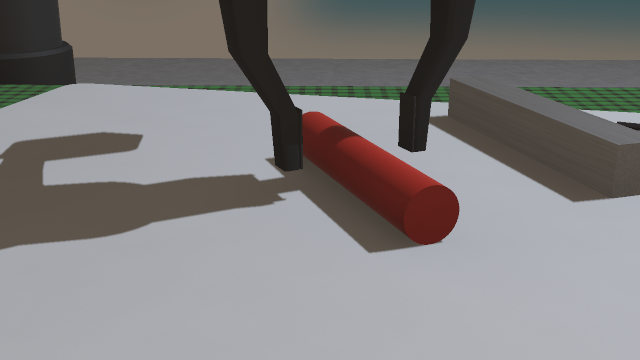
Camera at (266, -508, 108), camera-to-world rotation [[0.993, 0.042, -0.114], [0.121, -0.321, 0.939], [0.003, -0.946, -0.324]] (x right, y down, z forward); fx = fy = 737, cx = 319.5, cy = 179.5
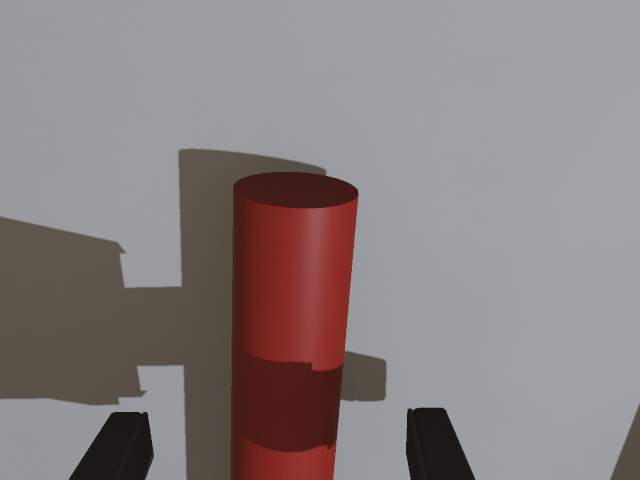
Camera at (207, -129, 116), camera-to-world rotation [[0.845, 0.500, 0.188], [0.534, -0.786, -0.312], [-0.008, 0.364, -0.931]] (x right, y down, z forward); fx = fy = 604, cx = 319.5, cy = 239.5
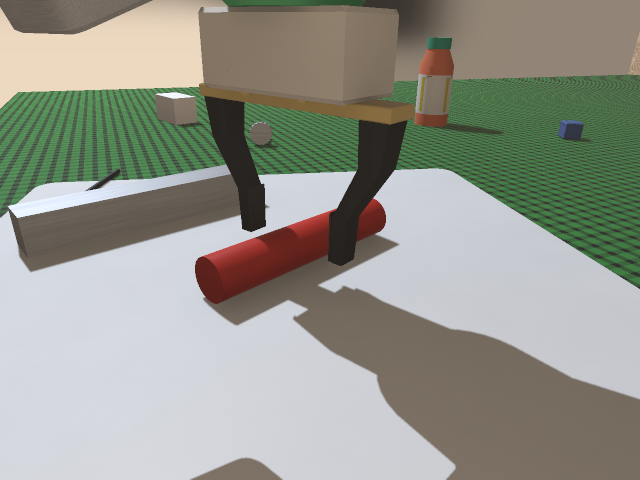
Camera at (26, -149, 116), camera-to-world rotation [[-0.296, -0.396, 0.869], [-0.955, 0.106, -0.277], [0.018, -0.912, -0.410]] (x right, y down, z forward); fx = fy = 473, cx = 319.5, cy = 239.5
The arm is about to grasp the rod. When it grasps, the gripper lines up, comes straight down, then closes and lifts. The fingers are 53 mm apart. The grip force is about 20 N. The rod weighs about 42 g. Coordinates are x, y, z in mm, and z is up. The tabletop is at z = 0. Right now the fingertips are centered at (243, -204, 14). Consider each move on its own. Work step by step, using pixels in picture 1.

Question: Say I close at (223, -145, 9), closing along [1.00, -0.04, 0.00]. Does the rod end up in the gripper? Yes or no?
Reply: Open fingertips: (272, 129) and (374, 134)
Their height above the table: 9 mm
Way in: clear.
Between the pads: nothing. They close 2 mm to the side of it.
Answer: No

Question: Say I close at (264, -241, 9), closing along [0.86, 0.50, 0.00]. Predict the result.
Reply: Open fingertips: (336, 208) and (458, 189)
Their height above the table: 9 mm
Way in: clear.
The fingers overlap it by 13 mm from their tips.
Width at the pads: 22 mm
Once gripped, the pads press on it head-on.
Weight: about 42 g
Center of mass: (361, 167), 35 mm horizontally from the middle of where it's gripped
The pads can hold that.
Answer: It's held firmly, and lifts cleanly.
